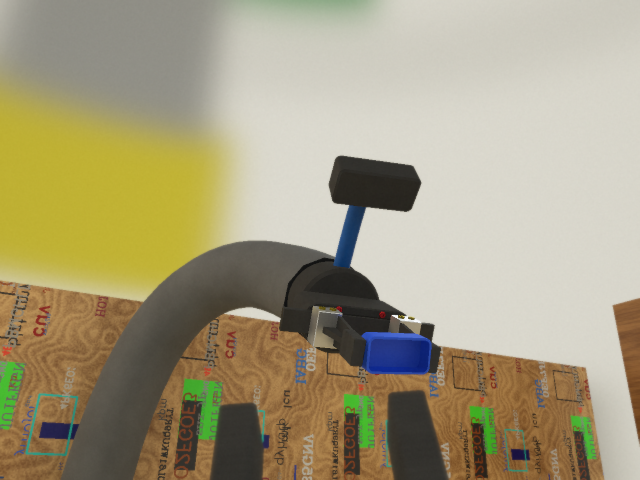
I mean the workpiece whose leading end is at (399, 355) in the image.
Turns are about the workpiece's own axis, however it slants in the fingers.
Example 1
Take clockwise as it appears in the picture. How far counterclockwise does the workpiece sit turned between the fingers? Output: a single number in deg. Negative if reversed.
4
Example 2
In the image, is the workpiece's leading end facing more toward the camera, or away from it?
toward
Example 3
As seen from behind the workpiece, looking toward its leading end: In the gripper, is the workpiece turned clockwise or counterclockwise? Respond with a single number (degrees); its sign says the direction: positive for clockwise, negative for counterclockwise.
4
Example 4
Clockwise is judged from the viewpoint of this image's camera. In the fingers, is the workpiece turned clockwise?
no
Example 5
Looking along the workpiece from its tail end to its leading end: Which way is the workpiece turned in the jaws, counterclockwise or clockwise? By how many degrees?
4° clockwise
